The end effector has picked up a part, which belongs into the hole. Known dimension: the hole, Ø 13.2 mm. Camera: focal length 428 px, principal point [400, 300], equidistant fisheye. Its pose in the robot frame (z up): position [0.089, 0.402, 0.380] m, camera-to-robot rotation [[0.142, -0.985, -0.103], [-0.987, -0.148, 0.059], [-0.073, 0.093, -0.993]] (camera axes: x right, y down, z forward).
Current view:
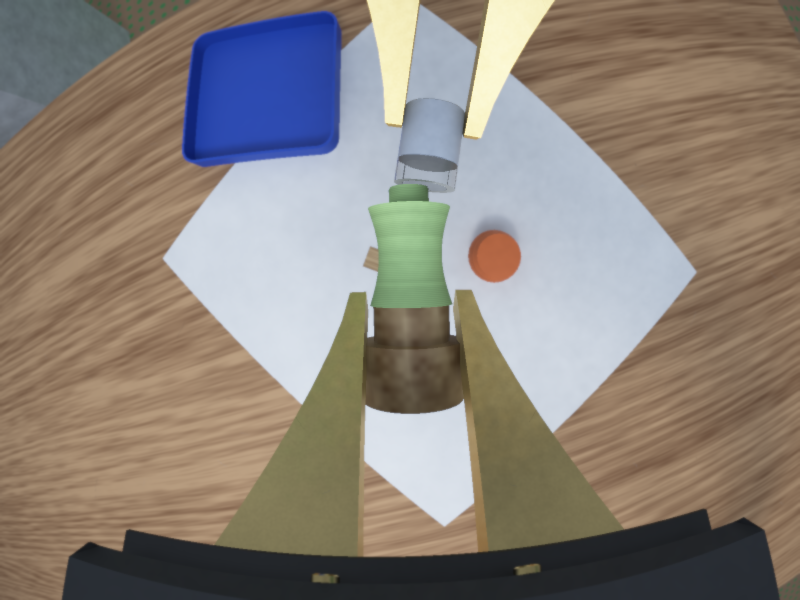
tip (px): [408, 187]
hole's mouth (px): [424, 186]
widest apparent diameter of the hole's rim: 45 px
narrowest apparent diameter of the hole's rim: 8 px
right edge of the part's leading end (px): [427, 187]
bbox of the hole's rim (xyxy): [402, 180, 447, 191]
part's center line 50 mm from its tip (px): [412, 359]
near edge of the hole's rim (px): [425, 181]
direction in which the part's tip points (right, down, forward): [-0.02, -1.00, -0.06]
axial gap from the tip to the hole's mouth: 1.0 mm
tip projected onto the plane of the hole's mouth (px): [409, 184]
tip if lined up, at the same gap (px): [423, 189]

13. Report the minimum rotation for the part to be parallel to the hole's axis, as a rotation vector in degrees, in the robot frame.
[0, -1, -10]

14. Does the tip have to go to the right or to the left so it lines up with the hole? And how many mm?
right, 4.5 mm

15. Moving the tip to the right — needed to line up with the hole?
yes

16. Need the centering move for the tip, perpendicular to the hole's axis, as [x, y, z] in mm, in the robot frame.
[0.0, -4.5, 0.6]

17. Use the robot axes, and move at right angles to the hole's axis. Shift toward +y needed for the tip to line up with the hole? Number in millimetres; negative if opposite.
-4.5

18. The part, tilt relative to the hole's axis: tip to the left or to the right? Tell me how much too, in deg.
left, 10°

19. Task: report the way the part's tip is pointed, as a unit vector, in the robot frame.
[0.99, 0.17, -0.03]

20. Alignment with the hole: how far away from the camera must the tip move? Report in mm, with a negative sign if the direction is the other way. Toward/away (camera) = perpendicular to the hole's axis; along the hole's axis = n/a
-0.8
